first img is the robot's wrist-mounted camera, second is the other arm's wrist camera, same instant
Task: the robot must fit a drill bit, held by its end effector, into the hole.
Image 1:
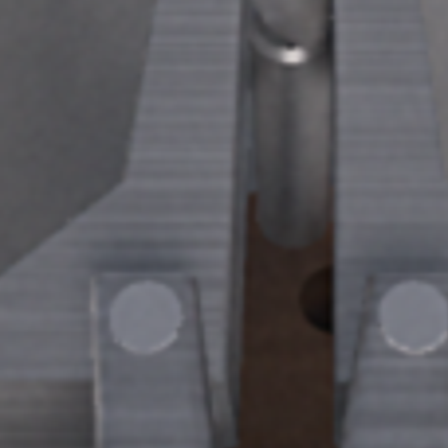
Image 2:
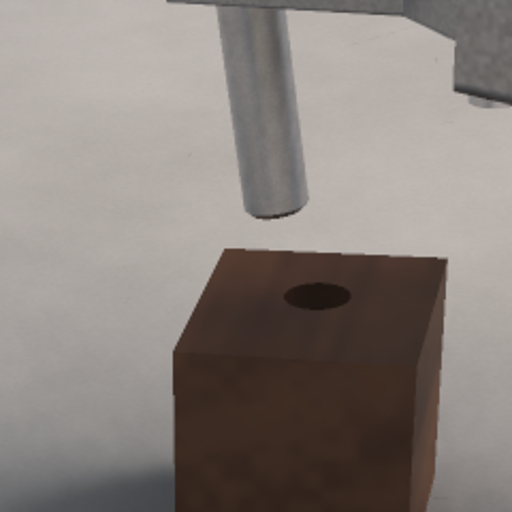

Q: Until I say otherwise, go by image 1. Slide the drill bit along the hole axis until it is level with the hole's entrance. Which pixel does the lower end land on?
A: (296, 266)

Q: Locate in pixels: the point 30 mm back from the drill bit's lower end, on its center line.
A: (291, 26)

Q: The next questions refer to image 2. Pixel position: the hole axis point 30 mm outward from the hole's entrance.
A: (324, 33)

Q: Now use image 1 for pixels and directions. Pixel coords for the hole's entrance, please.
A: (335, 299)

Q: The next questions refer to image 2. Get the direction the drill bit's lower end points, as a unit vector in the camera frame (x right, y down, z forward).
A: [0.21, 0.86, 0.47]

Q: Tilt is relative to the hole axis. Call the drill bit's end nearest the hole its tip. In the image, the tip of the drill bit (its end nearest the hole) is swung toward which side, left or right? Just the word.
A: right

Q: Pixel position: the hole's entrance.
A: (317, 296)

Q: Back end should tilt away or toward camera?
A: toward

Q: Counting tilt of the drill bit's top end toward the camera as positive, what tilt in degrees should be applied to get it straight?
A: 3°

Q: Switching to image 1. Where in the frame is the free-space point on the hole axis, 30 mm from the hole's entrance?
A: (337, 172)

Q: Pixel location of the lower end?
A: (293, 220)

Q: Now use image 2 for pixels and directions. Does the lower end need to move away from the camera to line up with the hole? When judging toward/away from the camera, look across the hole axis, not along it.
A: Yes

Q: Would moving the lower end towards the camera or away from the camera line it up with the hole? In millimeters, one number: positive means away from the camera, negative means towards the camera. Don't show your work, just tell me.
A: 3

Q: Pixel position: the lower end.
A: (277, 210)

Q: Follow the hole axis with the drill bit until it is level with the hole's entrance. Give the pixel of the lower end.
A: (275, 307)
